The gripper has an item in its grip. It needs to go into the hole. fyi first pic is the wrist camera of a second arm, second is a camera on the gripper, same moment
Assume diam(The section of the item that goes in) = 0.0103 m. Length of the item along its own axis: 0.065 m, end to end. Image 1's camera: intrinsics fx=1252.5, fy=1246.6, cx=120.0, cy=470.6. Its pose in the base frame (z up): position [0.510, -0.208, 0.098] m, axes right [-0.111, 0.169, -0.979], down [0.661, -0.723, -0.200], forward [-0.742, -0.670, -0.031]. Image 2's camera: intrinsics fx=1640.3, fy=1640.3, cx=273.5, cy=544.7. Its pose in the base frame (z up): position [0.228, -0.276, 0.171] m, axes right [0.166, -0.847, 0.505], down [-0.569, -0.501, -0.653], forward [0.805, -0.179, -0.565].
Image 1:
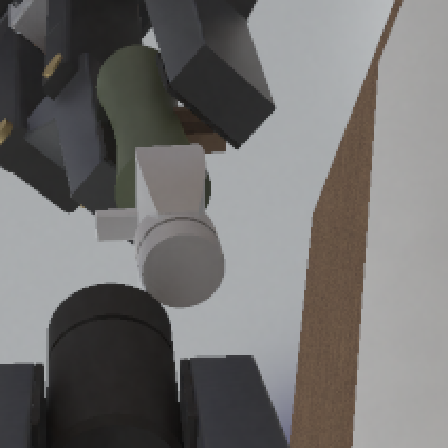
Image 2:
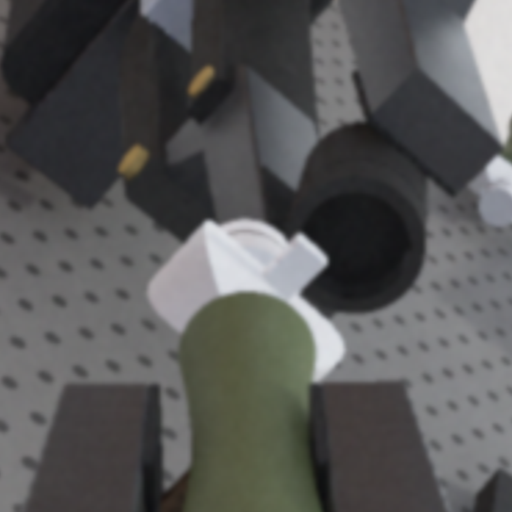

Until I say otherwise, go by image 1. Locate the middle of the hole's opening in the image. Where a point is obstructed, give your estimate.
(109, 334)
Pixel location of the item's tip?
(183, 271)
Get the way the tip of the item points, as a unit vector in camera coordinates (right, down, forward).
[0.07, 0.59, -0.80]
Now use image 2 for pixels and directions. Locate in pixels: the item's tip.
(245, 265)
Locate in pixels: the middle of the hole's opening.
(354, 246)
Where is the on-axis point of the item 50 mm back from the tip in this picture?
(251, 496)
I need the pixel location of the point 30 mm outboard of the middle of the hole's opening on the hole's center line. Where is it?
(338, 350)
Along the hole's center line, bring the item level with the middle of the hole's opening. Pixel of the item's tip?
(247, 259)
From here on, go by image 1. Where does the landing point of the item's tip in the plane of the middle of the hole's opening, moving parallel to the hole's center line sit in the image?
(184, 282)
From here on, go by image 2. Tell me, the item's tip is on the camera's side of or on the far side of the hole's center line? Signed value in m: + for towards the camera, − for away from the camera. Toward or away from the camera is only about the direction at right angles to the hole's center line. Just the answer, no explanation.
-0.0042
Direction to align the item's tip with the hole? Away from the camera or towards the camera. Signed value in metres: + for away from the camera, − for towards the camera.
-0.0042
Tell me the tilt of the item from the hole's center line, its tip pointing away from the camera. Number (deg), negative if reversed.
-1.2
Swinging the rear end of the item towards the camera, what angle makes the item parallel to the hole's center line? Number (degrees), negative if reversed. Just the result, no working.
1.2
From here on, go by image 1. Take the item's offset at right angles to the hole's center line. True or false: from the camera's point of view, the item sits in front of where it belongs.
True
